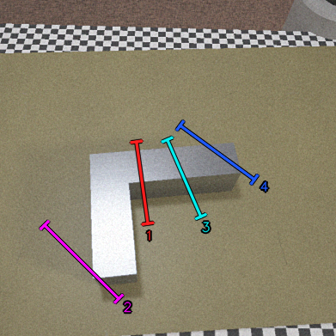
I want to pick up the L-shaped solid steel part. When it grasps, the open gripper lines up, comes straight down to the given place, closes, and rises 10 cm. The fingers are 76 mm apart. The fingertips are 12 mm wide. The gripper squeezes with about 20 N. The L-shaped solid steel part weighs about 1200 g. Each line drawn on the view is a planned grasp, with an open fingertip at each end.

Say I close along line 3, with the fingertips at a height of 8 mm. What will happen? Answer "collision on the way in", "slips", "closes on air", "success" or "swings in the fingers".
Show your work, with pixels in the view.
Open fingertips: [167, 139] and [200, 216]
Way in: clear.
The fingers overlap it by 23 mm from their tips.
Width at the pads: 28 mm
Once gripped, the pads press on it about 10° from head-on.
Weight: about 1200 g
Center of mass: [146, 194], 36 mm horizontally from the middle of where it's gripped
That's more twist than the pads can resist.
Answer: swings in the fingers
